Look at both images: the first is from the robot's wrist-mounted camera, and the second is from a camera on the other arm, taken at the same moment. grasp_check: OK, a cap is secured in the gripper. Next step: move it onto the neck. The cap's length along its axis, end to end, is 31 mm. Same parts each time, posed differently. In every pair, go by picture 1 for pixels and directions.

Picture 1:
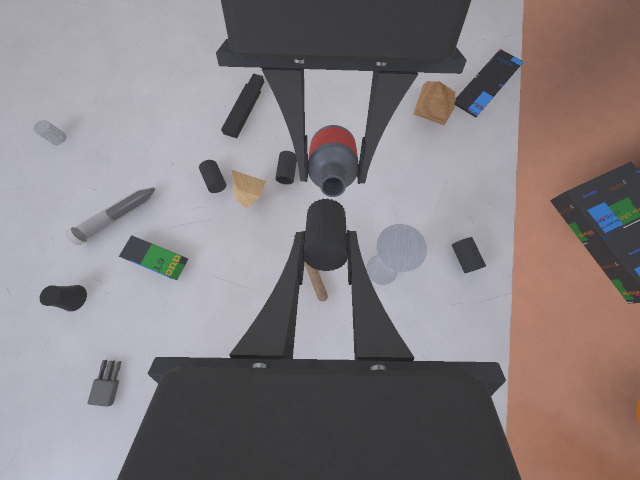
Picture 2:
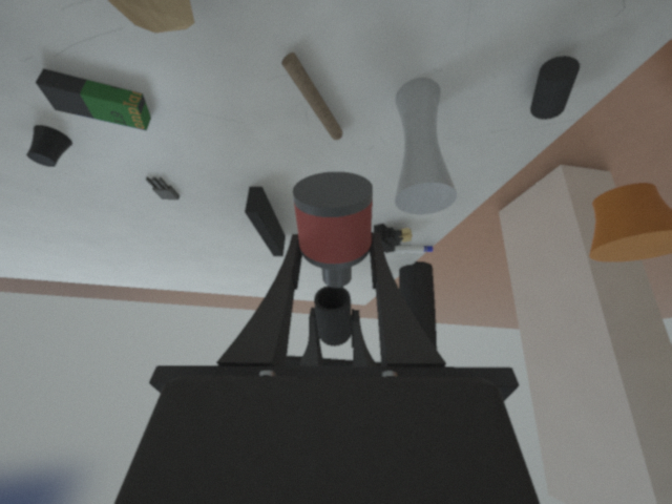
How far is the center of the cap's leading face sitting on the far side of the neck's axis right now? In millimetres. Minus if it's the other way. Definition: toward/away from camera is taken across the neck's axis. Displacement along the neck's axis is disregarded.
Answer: 4.5

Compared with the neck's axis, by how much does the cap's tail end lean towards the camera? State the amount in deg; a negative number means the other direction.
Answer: -1

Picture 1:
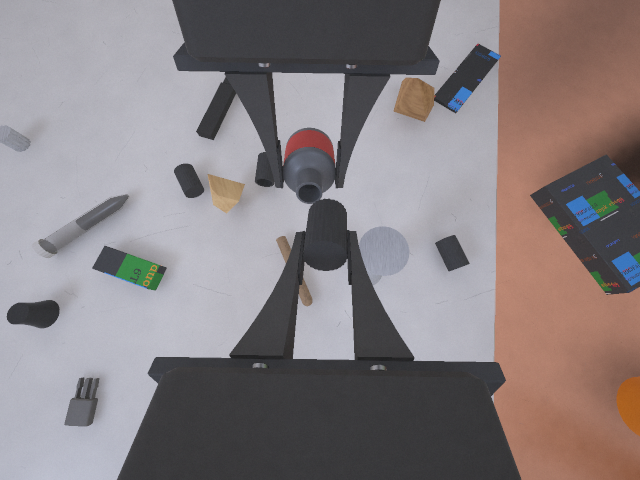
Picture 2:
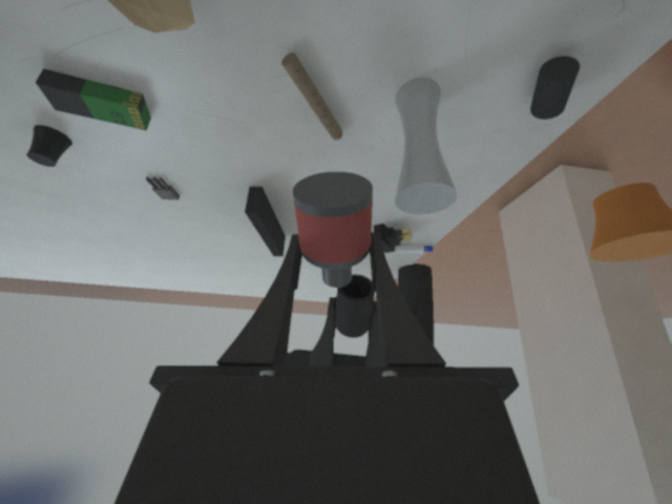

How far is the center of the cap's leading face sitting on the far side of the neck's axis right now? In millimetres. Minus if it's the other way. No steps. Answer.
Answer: 5.5

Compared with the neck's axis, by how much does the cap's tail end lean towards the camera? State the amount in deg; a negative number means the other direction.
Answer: 0

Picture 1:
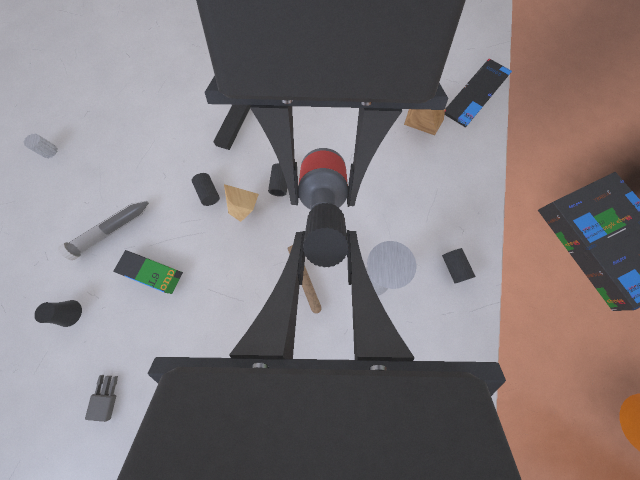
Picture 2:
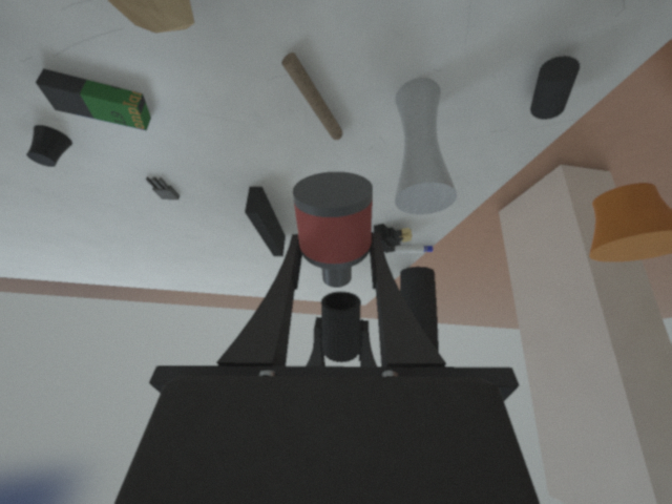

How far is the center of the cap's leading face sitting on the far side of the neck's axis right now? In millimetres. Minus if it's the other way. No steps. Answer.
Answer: -4.2

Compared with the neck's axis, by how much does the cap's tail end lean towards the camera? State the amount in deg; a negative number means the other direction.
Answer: 17

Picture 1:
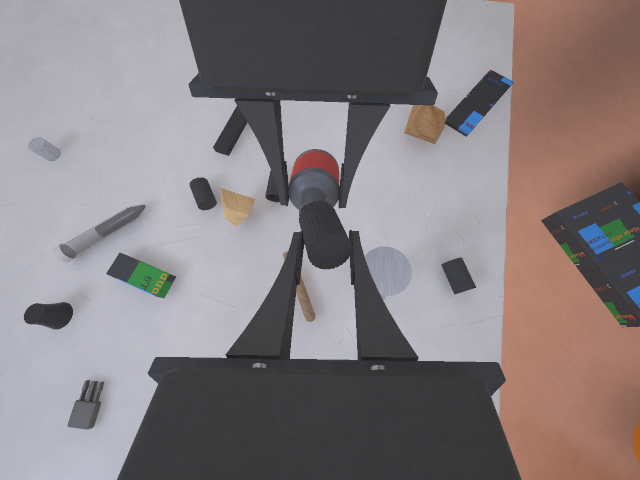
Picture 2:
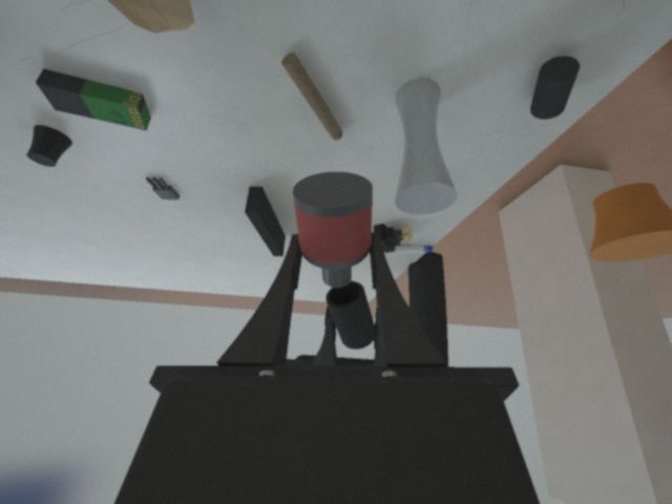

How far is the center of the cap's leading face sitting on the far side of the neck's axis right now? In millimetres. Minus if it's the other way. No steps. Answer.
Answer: -3.2

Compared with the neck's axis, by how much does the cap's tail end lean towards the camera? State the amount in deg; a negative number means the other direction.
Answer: 7

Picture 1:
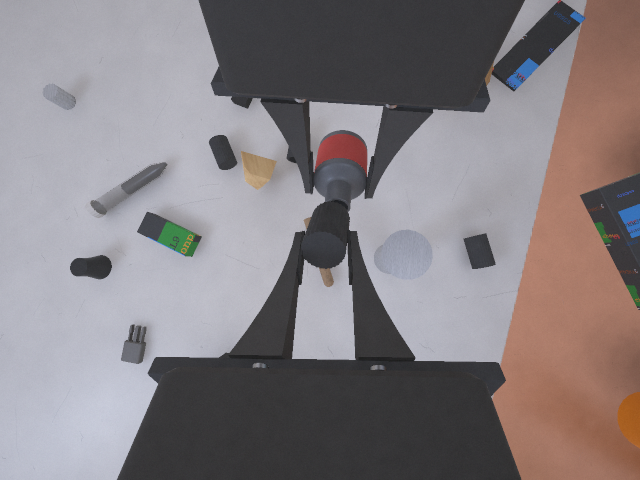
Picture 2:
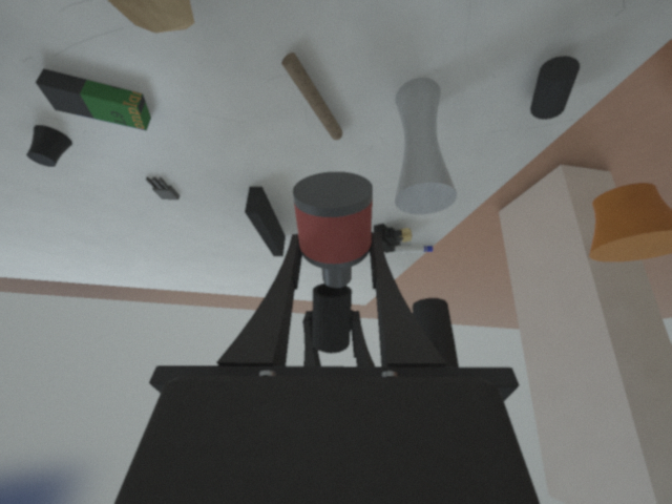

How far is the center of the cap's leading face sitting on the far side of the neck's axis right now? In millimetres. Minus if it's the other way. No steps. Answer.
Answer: -0.2

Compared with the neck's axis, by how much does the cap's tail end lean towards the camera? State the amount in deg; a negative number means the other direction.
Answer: 22

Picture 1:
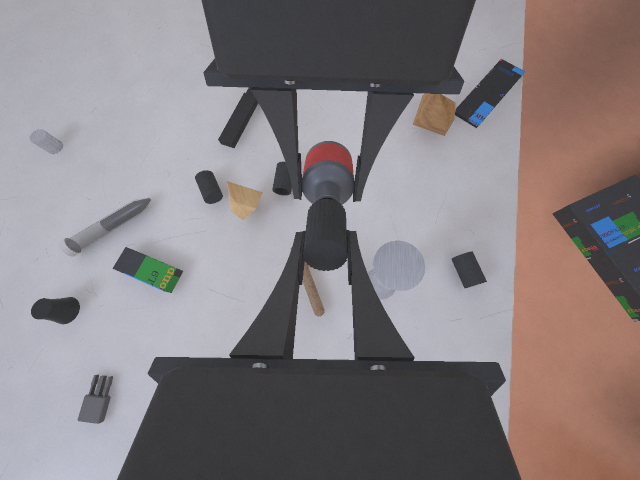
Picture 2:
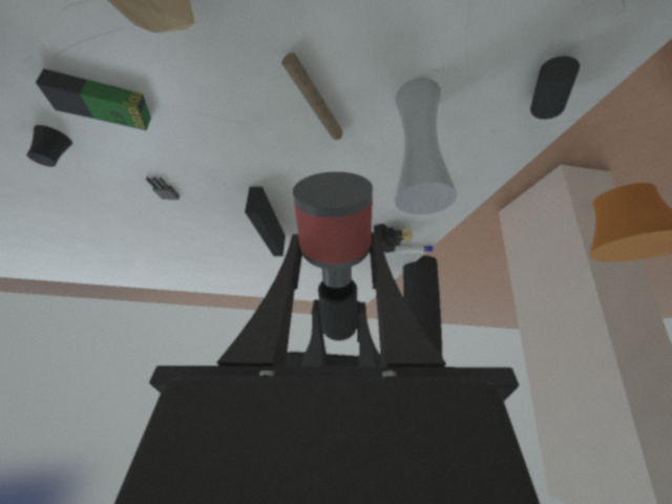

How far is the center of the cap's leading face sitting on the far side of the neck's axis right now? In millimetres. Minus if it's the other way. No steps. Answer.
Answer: 0.0

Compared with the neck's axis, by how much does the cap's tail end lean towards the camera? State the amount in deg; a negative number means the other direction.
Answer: 0
